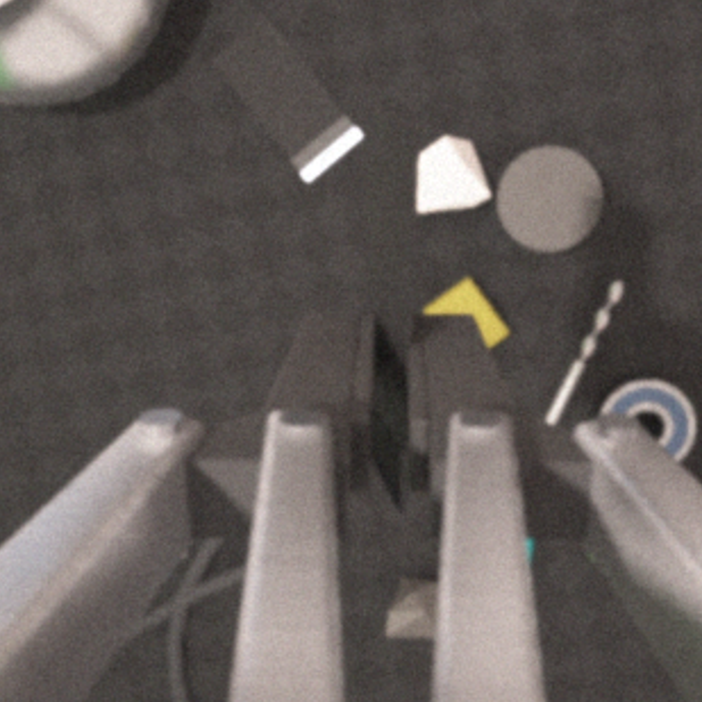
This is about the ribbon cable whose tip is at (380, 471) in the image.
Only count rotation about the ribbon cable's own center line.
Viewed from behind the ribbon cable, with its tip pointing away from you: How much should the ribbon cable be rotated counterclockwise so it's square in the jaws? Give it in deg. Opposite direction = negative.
-15.3
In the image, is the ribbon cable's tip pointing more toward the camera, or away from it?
Away
